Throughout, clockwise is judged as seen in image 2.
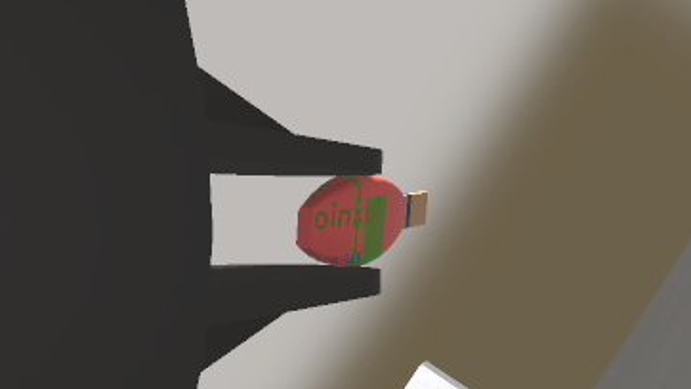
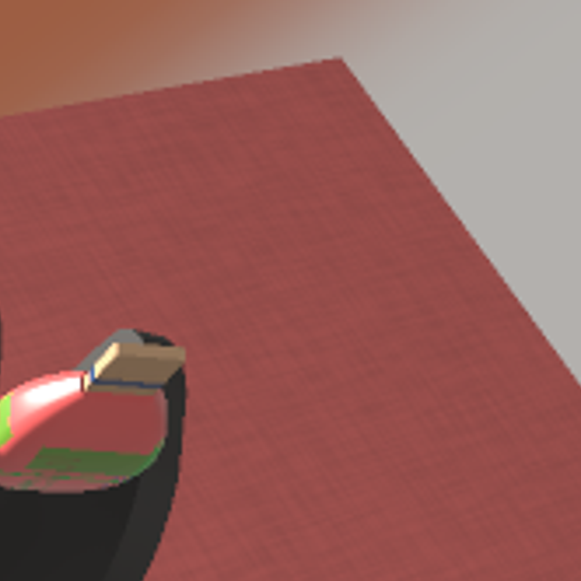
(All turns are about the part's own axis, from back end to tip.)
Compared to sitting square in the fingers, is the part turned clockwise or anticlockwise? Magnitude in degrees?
Anticlockwise, 7°

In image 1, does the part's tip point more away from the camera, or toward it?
Away

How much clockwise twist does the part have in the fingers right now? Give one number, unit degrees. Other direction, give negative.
-7
